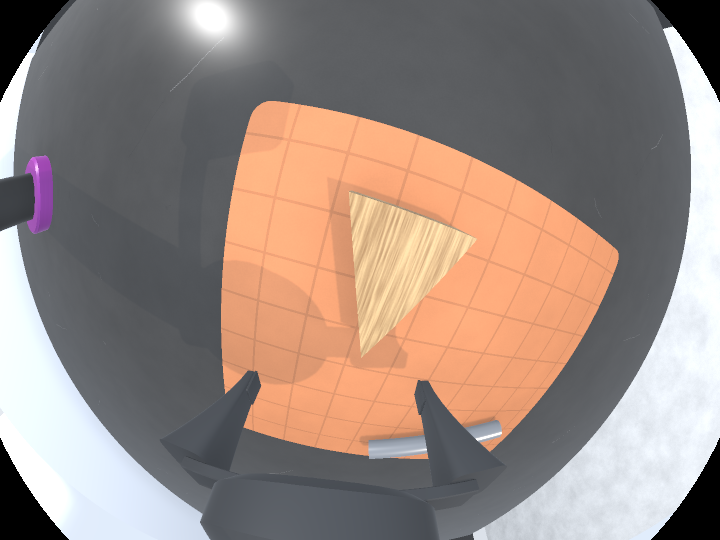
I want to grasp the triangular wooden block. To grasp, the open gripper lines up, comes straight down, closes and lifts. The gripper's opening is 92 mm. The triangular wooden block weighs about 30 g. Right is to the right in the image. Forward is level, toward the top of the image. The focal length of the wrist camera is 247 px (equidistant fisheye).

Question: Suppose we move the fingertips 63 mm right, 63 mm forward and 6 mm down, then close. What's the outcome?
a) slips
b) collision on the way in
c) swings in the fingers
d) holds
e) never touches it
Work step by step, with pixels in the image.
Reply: Open fingertips: (367, 277) and (532, 282)
Their height above the table: 15 mm
Way in: a finger hits the triangular wooden block at (364, 298).
Answer: b

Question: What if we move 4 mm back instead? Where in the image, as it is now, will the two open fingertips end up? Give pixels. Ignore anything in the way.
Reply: (261, 383) and (414, 392)

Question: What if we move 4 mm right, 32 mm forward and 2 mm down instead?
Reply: (255, 333) and (430, 341)
